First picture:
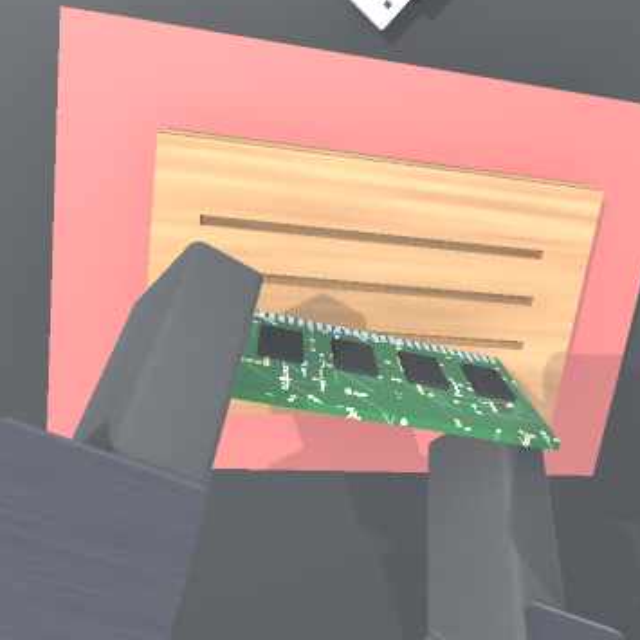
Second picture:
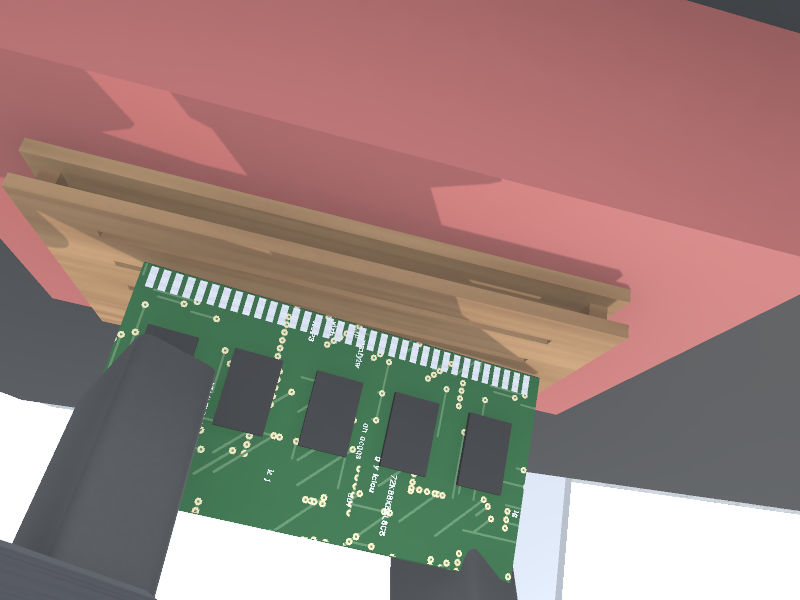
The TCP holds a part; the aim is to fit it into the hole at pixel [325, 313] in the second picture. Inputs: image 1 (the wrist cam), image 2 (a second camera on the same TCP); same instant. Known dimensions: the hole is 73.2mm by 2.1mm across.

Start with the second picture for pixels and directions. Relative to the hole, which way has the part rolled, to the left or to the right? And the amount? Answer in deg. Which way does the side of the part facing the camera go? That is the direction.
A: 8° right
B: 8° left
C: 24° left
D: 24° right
A
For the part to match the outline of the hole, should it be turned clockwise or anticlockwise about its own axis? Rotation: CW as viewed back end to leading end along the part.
Anticlockwise
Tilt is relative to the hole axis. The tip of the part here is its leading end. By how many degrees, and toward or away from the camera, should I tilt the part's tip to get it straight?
3 degrees, away from the camera.
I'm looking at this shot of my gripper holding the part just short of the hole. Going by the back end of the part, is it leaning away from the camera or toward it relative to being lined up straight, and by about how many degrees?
Away from the camera, 3°
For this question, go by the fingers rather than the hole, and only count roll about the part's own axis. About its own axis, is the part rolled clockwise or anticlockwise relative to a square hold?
Anticlockwise
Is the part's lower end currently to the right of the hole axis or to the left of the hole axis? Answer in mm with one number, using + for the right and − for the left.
5
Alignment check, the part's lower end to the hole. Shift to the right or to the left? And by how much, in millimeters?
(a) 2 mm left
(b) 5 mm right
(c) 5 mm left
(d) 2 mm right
c
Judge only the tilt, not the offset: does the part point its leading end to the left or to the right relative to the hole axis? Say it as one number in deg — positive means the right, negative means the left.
1
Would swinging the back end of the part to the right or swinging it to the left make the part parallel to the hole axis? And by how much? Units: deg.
Right, 1°
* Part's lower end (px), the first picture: [343, 330]
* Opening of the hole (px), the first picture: [367, 335]
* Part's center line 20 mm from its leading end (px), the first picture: [352, 371]
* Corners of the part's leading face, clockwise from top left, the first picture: [177, 293], [491, 356], [489, 362], [175, 301]
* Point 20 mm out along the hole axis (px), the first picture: [376, 381]
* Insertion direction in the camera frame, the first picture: [-0.19, -0.25, 0.95]
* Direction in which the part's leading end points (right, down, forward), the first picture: [-0.21, -0.19, 0.96]
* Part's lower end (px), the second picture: [353, 324]
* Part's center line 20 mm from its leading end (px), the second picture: [326, 436]
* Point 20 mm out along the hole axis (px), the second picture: [298, 425]
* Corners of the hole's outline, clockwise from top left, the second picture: [119, 262], [522, 358], [518, 361], [122, 267]
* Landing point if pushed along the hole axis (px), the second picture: [354, 321]
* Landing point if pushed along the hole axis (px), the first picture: [343, 329]
